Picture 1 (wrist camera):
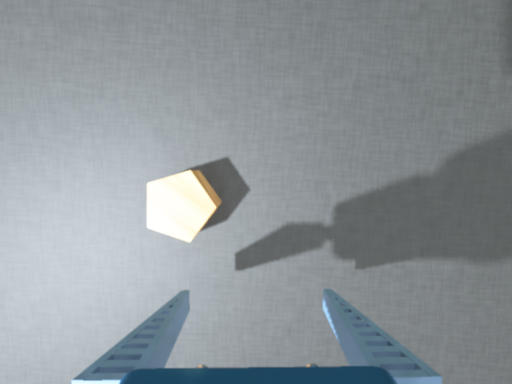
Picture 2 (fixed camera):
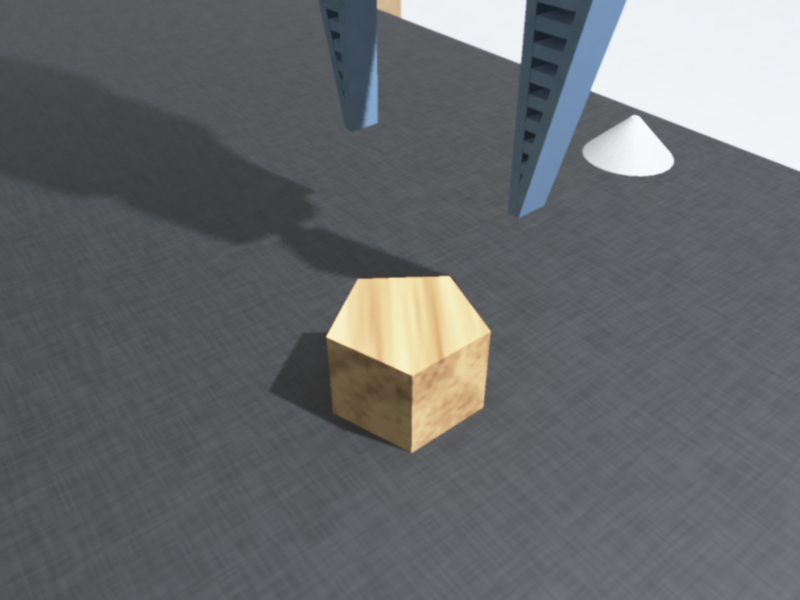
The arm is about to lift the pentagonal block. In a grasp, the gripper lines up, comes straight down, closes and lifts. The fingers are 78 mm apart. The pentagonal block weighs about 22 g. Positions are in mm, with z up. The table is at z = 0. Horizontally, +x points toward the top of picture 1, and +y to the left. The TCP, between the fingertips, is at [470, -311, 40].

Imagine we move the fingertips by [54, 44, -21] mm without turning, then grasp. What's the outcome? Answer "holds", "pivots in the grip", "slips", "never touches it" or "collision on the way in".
holds
